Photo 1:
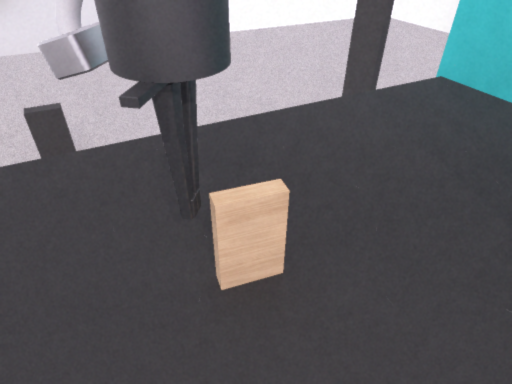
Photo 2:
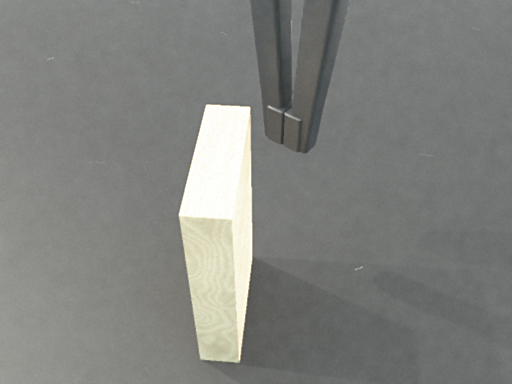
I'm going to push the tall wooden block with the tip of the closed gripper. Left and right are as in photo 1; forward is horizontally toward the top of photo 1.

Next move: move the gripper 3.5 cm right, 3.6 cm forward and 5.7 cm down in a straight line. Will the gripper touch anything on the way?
No
